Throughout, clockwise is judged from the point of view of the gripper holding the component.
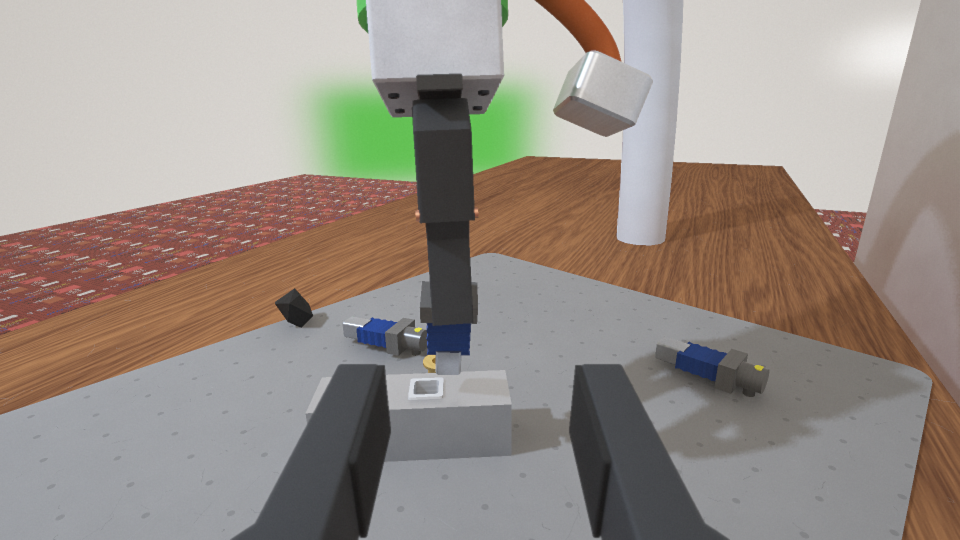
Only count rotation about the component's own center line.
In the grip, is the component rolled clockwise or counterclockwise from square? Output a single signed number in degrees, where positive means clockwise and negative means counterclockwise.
2
